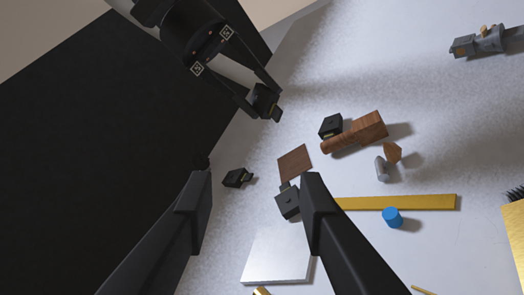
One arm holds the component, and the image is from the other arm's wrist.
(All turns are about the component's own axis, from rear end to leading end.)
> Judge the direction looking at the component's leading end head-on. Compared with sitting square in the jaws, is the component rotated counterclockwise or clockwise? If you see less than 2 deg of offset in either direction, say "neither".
Counterclockwise
